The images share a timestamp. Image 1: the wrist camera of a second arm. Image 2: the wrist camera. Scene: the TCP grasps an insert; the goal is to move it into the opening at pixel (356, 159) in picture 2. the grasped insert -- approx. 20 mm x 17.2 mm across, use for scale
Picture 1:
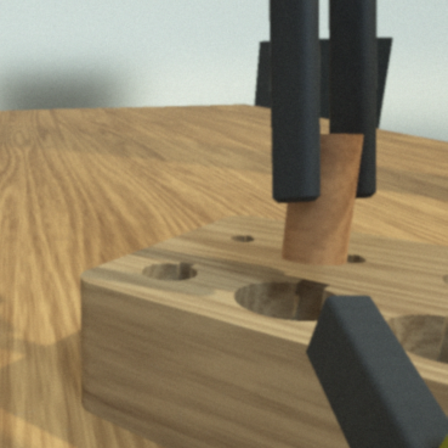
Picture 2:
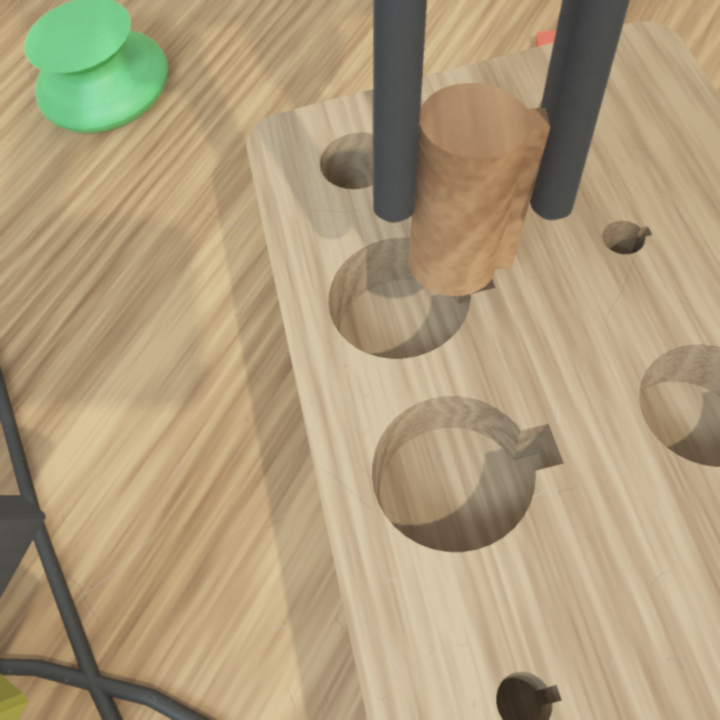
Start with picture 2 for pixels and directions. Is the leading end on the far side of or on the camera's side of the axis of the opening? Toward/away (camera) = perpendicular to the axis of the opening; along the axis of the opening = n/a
Camera's side
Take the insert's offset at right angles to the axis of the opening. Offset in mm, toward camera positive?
37.7 mm
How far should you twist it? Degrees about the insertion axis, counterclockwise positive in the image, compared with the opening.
+12
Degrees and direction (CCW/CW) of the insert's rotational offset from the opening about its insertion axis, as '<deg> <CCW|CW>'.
12 CW
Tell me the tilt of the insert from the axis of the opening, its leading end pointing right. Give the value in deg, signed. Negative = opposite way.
-6
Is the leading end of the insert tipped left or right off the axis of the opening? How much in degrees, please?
6 deg left
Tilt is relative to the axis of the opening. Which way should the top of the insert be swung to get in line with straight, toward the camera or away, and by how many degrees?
Toward the camera, 4°
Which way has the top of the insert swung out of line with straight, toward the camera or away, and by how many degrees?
Away from the camera, 4°
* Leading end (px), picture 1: (313, 259)
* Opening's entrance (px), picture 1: (169, 271)
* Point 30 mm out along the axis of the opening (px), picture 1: (173, 176)
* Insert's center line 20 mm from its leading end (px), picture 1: (321, 188)
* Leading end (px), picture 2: (452, 260)
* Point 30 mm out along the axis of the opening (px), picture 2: (339, 52)
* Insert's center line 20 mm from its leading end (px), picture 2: (463, 186)
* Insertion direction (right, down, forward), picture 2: [0.11, 0.45, 0.88]
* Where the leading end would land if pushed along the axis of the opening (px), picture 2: (452, 286)
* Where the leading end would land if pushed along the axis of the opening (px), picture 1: (309, 290)
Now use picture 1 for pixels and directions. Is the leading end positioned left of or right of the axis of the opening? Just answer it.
Right
